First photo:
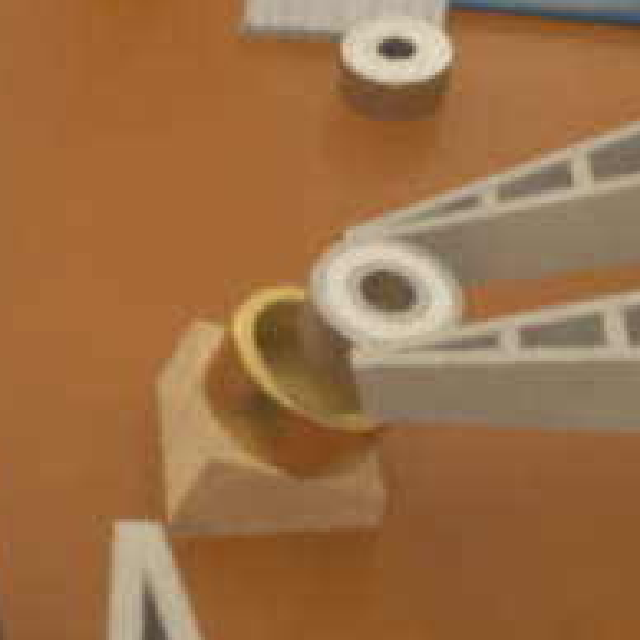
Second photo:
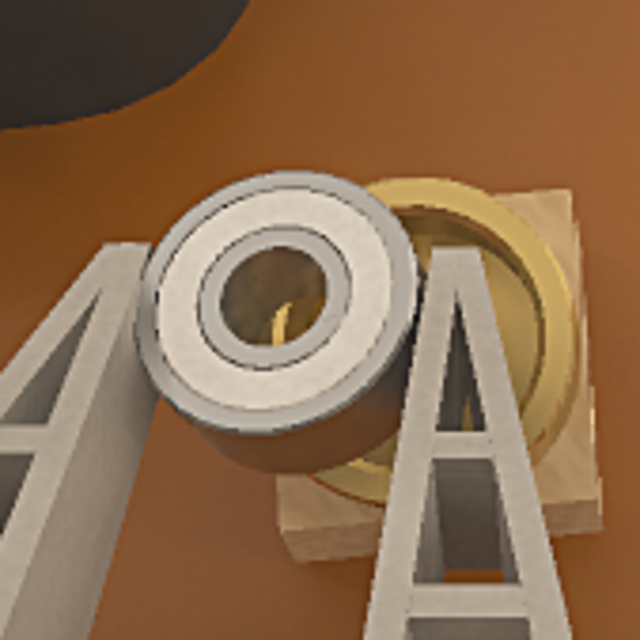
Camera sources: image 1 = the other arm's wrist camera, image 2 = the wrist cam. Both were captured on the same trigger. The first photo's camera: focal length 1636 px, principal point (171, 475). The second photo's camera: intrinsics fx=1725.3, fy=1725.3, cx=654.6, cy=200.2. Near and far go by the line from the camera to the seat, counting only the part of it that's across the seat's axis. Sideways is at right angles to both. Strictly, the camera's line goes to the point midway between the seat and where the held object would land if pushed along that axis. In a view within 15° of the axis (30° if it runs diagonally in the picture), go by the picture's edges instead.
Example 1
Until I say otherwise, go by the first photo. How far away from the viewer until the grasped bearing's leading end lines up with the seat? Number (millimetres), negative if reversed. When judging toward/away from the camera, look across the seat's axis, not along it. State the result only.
+4.8
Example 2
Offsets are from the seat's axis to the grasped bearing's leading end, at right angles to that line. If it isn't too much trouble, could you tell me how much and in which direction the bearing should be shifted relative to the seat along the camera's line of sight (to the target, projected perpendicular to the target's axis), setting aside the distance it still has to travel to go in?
4.8 mm away from the camera
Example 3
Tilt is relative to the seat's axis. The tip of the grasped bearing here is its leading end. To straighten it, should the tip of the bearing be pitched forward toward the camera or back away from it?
The tip should be pitched forward toward the camera.
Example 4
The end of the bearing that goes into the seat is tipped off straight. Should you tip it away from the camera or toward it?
toward
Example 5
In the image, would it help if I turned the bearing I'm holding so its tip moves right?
No
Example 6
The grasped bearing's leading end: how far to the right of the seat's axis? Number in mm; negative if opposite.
+4.3
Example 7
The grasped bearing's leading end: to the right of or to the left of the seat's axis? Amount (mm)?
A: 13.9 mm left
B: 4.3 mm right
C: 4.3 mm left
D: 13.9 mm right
B
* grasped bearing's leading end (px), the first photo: (373, 335)
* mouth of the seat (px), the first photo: (323, 354)
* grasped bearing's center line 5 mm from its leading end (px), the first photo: (381, 311)
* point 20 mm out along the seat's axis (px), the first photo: (389, 256)
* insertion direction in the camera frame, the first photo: [-0.39, 0.62, 0.68]
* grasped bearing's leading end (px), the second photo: (308, 344)
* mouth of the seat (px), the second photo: (409, 338)
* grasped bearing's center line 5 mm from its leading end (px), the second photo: (289, 318)
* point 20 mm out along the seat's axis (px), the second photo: (370, 301)
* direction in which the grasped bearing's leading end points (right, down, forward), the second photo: [0.10, 0.46, 0.88]
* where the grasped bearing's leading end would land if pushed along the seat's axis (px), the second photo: (334, 361)
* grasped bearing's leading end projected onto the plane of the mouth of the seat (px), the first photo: (336, 387)
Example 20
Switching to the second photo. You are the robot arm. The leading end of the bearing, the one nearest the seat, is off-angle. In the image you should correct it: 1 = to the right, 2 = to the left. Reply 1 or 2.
2
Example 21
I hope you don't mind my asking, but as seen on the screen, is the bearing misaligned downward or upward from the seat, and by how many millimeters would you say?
Downward, 1.9 mm
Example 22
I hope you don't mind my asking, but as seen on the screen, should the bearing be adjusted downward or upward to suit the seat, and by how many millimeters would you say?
Upward, 1.9 mm
